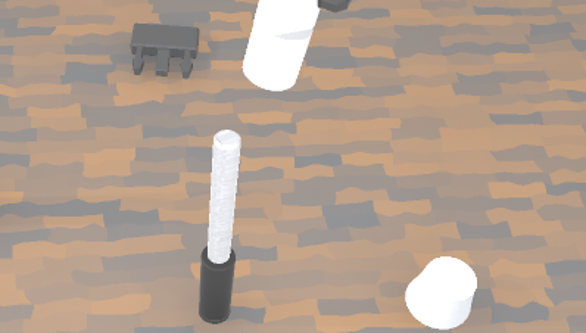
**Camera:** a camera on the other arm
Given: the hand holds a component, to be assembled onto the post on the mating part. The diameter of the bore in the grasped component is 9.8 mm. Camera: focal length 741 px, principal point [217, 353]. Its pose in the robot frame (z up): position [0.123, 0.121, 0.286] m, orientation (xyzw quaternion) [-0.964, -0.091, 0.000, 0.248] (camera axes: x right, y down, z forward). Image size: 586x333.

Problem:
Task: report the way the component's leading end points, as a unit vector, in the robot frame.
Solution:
[-0.14, -0.11, -0.98]
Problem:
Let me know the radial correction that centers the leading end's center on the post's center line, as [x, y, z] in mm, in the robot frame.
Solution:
[-10.9, 0.2, 0.0]
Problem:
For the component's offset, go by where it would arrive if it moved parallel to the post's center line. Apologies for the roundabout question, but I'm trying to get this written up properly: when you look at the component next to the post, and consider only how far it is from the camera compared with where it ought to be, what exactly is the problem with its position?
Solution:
It's too close to the camera
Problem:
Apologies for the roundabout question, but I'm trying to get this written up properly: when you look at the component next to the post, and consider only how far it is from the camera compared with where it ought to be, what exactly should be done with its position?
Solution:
Move it farther from the camera
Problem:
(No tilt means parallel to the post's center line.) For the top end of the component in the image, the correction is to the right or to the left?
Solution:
left
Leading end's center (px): [269, 73]
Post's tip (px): [227, 137]
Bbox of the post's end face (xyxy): [216, 129, 237, 145]
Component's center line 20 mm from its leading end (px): [288, 10]
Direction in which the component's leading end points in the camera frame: [-0.20, 0.54, 0.82]
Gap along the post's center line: 28.3 mm
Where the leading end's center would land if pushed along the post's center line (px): [260, 143]
